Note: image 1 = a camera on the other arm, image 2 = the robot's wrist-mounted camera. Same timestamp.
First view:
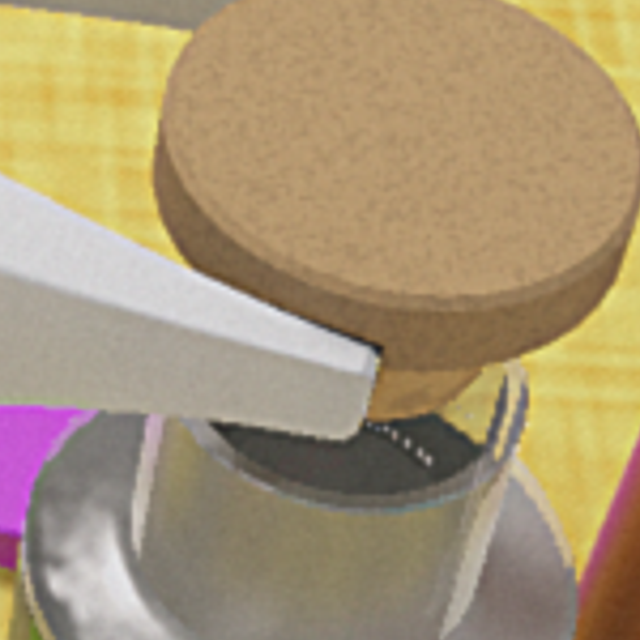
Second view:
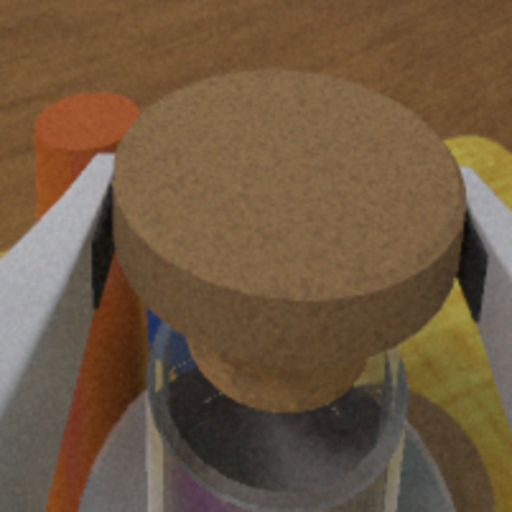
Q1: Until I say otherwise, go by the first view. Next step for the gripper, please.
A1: It's lined up and straight, so push it straight in.
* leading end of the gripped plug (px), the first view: [357, 318]
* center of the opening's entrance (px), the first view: [344, 369]
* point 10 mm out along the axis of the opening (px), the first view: [360, 303]
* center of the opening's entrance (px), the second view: [276, 361]
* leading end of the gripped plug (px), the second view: [278, 317]
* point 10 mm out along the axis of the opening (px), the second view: [279, 305]
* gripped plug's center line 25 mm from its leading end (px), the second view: [286, 166]
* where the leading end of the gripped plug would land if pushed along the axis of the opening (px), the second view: [275, 360]
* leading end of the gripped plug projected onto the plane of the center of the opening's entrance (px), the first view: [345, 368]
